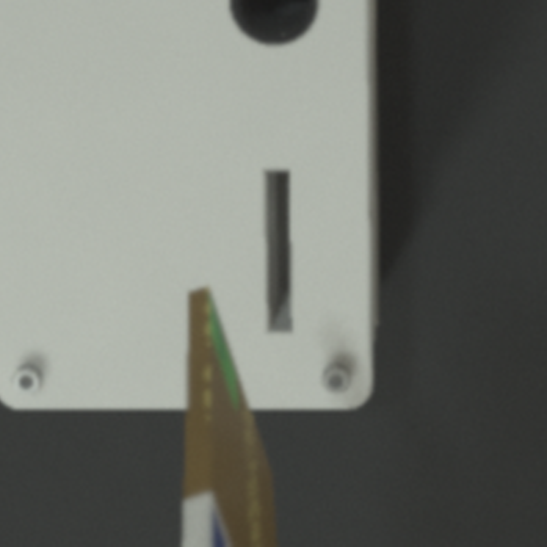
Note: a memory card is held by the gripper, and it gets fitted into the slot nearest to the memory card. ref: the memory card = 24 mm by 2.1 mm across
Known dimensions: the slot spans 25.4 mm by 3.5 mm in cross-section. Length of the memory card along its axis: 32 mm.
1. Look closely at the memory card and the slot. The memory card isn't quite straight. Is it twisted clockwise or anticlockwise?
anticlockwise
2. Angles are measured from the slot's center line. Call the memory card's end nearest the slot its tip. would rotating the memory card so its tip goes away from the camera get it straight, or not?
yes
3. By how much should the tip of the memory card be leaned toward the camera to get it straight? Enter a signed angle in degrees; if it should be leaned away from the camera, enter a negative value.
-5°
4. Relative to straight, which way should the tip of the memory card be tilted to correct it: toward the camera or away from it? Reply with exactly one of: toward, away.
away
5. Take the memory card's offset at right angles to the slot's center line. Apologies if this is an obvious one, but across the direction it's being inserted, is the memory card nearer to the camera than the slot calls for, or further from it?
nearer
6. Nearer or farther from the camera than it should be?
nearer
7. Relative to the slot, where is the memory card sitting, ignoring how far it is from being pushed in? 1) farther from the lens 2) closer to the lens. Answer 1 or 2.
2
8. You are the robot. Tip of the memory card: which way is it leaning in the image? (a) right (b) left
b
